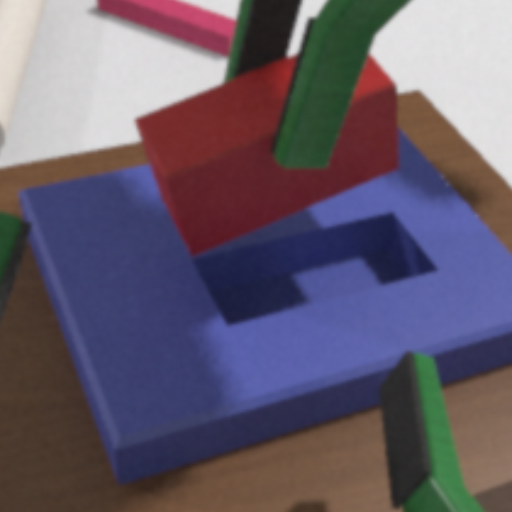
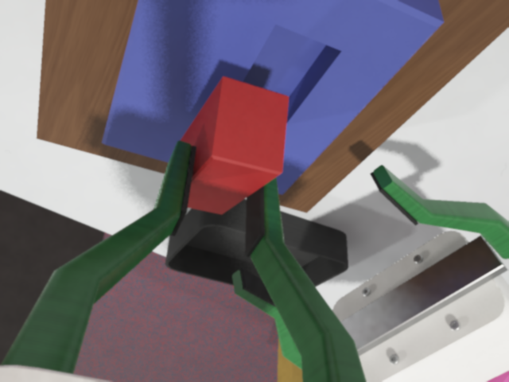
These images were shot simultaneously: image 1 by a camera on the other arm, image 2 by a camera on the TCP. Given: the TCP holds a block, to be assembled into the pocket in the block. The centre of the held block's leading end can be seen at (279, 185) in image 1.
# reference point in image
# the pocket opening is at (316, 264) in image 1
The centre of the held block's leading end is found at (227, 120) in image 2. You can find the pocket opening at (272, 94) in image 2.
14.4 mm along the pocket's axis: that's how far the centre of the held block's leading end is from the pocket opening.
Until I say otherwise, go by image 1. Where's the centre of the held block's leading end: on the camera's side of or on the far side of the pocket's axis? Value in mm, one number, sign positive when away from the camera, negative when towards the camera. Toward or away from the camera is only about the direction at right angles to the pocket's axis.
+10.2
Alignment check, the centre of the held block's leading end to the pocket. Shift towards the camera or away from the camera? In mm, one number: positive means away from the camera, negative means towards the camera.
-10.2
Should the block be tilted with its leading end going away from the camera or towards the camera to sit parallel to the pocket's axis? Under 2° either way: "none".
towards
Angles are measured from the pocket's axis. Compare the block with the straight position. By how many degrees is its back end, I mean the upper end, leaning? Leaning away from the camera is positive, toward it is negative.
-9°
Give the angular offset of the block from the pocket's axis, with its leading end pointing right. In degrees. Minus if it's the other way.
+11
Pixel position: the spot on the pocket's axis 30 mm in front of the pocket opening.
(330, 161)
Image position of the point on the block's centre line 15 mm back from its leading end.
(270, 137)
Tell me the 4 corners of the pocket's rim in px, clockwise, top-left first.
(191, 259), (392, 211), (439, 270), (227, 326)
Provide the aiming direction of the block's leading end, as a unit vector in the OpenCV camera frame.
[0.13, 0.55, 0.83]
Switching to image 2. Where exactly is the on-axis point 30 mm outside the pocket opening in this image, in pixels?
(269, 161)
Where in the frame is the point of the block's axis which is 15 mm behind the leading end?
(222, 160)
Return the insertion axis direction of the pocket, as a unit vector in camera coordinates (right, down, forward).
[0.05, -0.84, 0.54]
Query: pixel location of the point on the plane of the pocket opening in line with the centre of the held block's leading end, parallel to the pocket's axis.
(230, 90)
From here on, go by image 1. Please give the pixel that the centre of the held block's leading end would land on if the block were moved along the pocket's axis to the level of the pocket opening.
(275, 232)
